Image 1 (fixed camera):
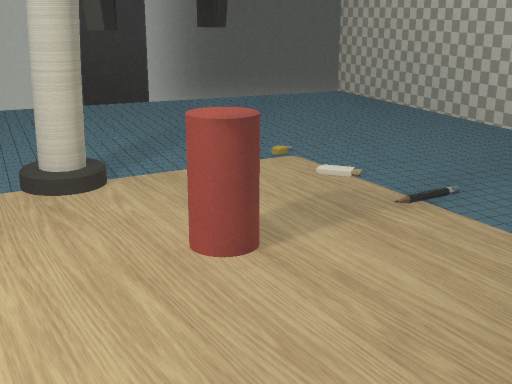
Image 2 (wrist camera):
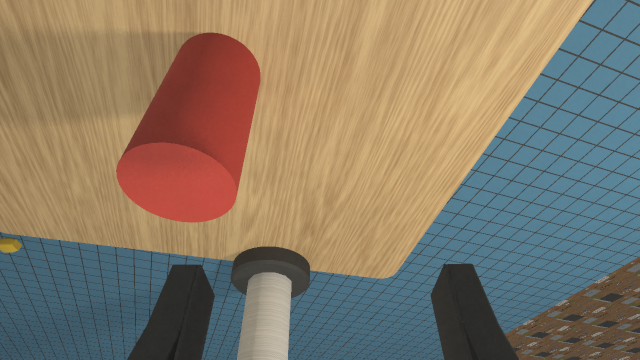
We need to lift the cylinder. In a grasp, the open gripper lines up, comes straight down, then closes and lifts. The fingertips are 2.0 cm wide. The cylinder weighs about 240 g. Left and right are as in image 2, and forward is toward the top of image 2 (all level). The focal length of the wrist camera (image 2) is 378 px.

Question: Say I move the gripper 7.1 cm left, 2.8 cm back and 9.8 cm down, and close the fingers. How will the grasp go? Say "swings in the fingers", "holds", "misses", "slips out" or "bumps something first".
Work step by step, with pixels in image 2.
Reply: Open fingertips: (127, 146) and (260, 146)
Their height above the table: 7.3 cm
Way in: clear.
The fingers overlap it by 3.4 cm from their tips.
Width at the pads: 5.6 cm
Once gripped, the pads press on it head-on.
Weight: about 240 g
Center of mass: (202, 120), 0.3 cm horizontally from the middle of where it's gripped
The pads can hold that.
Answer: holds

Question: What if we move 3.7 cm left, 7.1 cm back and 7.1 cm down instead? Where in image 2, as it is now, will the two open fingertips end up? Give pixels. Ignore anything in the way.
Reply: (195, 232) and (320, 232)

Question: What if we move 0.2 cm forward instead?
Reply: (207, 278) and (437, 277)
